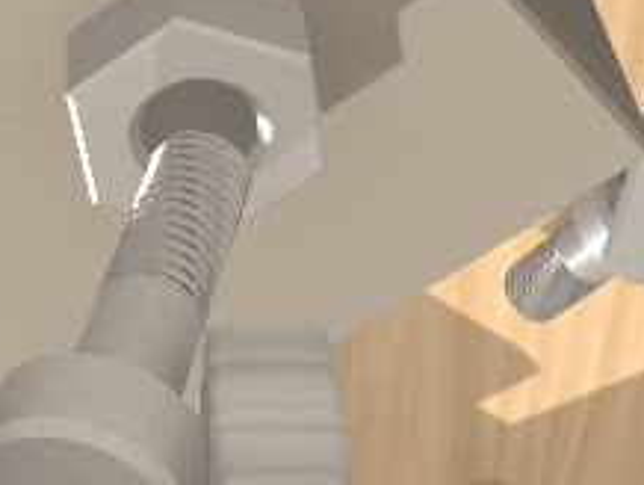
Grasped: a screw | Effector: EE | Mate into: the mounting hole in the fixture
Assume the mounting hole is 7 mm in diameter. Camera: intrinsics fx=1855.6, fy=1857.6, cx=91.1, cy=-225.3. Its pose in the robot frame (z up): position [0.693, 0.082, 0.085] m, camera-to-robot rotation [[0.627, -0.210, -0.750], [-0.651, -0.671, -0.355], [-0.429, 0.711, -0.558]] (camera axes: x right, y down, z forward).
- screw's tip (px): [202, 169]
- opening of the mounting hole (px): [199, 135]
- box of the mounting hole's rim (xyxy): [139, 87, 259, 182]
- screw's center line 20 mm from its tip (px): [108, 425]
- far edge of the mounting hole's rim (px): [203, 181]
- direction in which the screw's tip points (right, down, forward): [0.28, -0.44, 0.85]
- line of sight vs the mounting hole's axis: 39.0°
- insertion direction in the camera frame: [0.00, -0.47, 0.88]
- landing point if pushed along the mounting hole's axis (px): [202, 159]
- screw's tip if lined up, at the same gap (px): [200, 145]

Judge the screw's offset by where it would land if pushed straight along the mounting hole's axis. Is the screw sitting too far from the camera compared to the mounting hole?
Yes

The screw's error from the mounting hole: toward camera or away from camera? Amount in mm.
Away from camera, 2 mm.

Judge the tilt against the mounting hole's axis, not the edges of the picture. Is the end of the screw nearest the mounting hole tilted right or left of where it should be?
right

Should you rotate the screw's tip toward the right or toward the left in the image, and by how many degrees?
Toward the left, 16.2°

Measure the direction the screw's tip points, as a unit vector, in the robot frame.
[-0.37, -0.19, -0.91]

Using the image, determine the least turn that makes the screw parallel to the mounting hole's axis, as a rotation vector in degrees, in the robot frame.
[9, 12, -6]

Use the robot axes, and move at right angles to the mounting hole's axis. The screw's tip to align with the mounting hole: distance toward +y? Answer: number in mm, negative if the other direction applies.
1

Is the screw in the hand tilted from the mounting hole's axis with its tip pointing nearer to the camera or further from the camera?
further

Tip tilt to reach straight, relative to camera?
1.9° toward the camera.

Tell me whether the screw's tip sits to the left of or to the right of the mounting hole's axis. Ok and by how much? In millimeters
0 mm

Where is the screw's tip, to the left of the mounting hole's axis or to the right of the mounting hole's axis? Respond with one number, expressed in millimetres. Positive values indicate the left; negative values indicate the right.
0
